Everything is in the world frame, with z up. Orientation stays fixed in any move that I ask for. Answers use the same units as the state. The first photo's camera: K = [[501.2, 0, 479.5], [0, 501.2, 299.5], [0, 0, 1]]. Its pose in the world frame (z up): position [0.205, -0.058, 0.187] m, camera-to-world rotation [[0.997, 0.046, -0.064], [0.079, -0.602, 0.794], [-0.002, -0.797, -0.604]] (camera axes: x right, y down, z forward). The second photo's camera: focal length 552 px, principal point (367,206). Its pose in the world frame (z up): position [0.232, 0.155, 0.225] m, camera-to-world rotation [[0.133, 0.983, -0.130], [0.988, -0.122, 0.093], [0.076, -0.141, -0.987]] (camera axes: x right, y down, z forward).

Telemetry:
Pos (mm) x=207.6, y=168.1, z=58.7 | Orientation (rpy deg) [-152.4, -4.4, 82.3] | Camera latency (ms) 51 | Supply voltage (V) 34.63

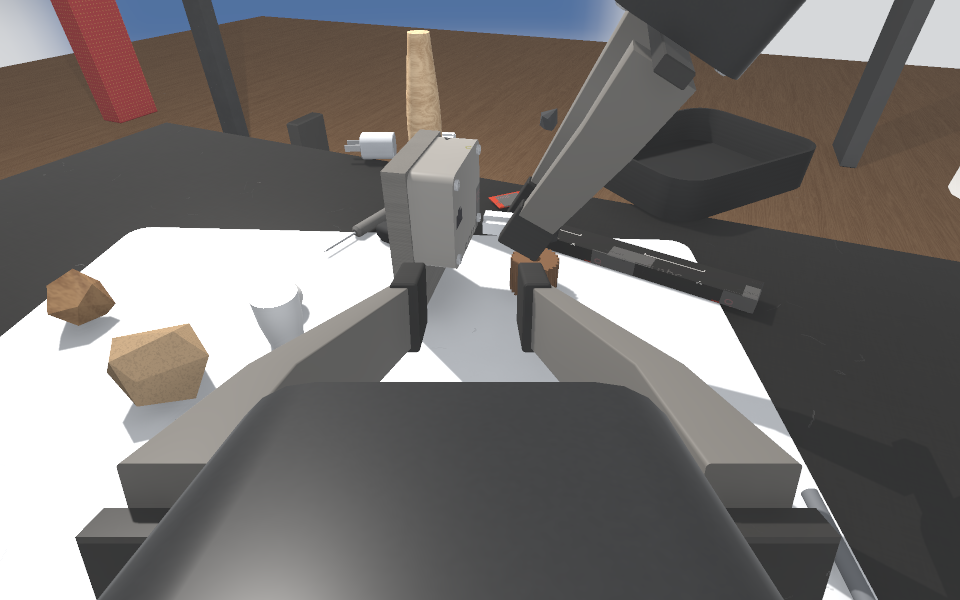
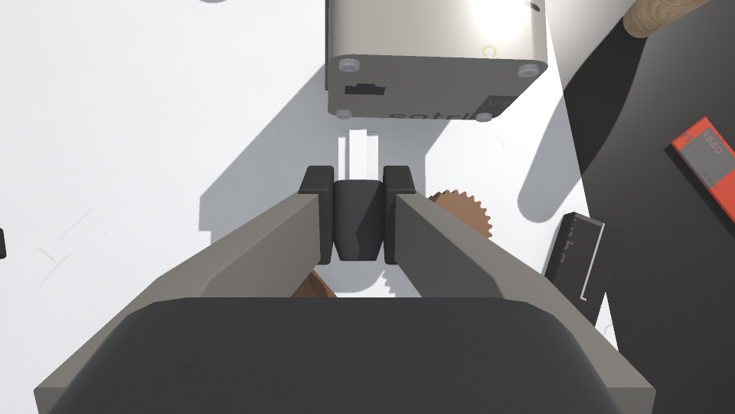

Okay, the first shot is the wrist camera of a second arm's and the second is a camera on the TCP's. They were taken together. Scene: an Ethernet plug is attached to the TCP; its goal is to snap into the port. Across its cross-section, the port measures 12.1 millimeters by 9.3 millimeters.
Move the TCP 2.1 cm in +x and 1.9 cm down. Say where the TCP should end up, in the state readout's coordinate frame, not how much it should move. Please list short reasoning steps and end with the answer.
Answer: Now at x=207.6, y=168.1, z=58.7
Move by x=21.0, y=0.0, z=-19.0
x: 207.6 + 21.0 = 228.6
y: 168.1 + 0.0 = 168.1
z: 58.7 - 19.0 = 39.7
So: x=228.6, y=168.1, z=39.7

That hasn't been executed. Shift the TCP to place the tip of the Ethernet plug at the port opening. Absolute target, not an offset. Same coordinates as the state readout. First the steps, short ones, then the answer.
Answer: Now at x=207.6, y=168.1, z=58.7
Move by x=-13.4, y=3.8, z=-0.4
x: 207.6 - 13.4 = 194.2
y: 168.1 + 3.8 = 171.9
z: 58.7 - 0.4 = 58.3
So: x=194.2, y=171.9, z=58.3
